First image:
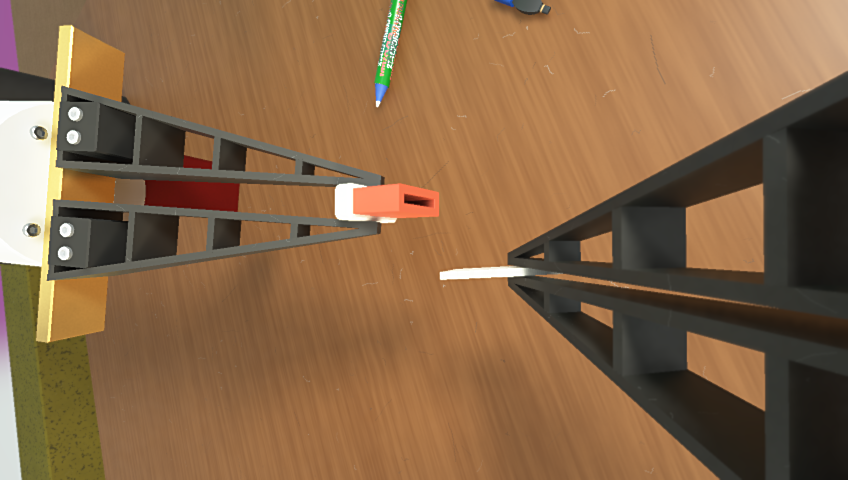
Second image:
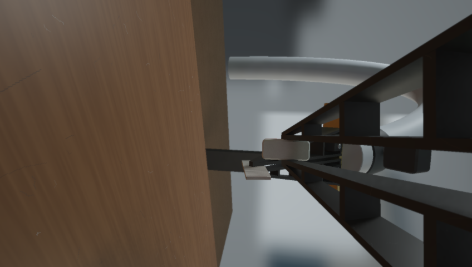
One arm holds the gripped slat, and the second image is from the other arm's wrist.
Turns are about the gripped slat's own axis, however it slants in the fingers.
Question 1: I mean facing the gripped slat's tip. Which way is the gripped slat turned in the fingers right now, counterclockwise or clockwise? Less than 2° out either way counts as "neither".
neither
